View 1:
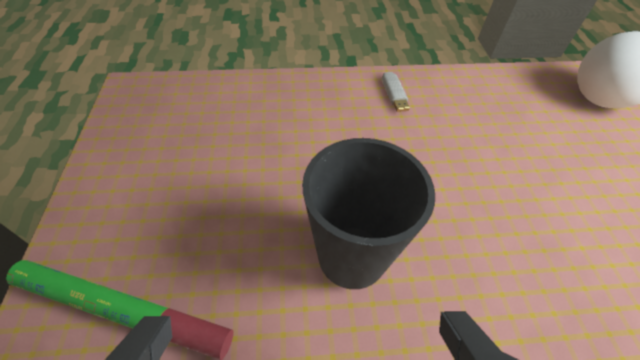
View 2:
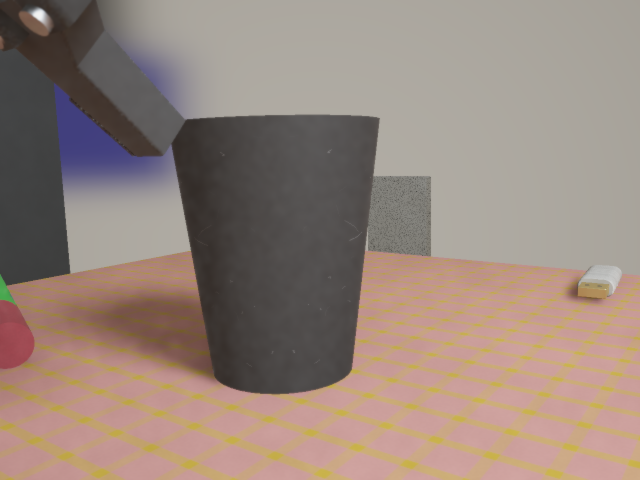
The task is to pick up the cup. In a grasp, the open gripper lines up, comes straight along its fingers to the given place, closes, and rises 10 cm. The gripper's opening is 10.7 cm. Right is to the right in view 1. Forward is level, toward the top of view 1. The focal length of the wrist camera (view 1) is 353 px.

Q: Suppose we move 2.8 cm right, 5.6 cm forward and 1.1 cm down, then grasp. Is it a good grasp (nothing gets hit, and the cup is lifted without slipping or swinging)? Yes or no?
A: Yes
